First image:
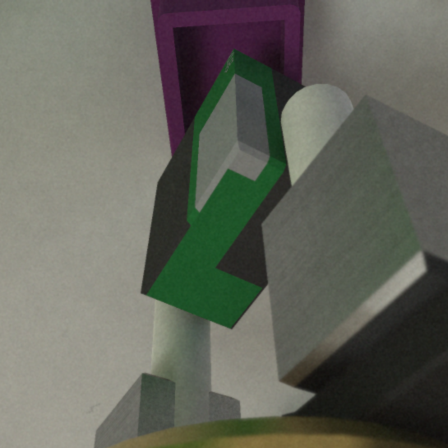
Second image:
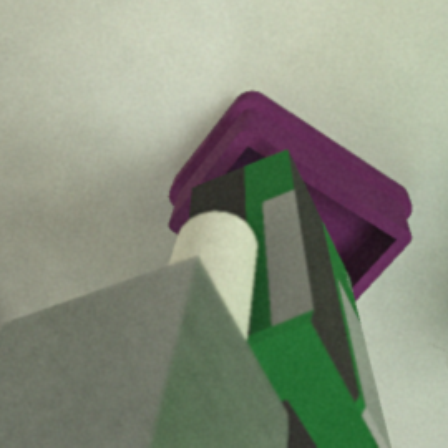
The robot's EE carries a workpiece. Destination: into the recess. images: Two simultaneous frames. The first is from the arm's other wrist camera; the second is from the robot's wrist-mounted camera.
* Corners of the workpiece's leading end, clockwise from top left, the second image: (198, 186), (284, 151), (343, 273), (268, 304)
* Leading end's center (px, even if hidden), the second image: (275, 232)
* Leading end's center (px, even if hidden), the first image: (231, 137)
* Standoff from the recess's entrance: 4 mm
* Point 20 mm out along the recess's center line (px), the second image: (292, 304)
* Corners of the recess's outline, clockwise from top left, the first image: (172, 27), (285, 19), (282, 174), (190, 179)
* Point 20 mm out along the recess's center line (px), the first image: (235, 165)
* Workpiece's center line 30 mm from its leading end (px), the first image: (233, 218)

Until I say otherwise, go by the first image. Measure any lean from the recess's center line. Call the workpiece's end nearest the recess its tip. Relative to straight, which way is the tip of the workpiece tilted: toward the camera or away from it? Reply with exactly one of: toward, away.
away

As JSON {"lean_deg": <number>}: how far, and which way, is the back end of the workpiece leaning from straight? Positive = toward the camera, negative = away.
{"lean_deg": 7}

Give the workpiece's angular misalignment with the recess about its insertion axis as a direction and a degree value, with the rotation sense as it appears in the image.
clockwise 32 deg
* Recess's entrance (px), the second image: (293, 232)
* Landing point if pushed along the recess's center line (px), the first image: (231, 125)
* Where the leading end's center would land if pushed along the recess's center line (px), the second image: (276, 219)

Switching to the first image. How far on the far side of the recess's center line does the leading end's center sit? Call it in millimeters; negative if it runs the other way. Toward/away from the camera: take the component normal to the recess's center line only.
5

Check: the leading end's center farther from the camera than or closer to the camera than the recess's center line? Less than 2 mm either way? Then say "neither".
Farther
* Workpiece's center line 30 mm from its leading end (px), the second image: (289, 367)
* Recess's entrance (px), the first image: (232, 107)
